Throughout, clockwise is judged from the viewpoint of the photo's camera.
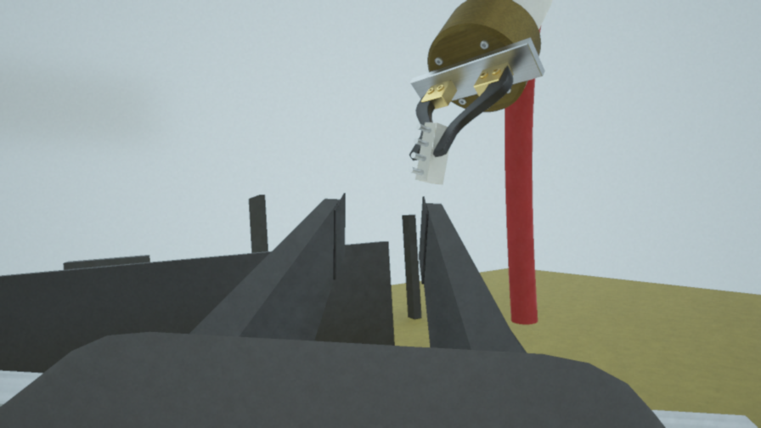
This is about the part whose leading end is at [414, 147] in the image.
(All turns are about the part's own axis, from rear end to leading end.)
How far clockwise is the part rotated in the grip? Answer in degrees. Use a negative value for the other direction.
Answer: 10
